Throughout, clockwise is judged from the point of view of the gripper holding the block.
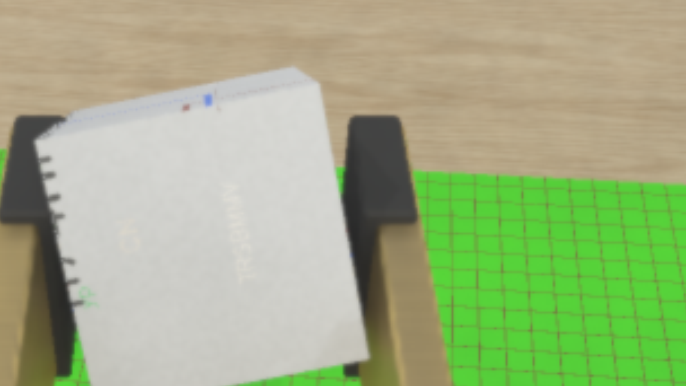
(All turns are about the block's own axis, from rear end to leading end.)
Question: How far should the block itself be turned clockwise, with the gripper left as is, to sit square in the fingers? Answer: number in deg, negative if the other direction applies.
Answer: 11
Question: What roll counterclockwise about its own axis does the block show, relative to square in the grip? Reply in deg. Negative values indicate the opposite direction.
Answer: 11
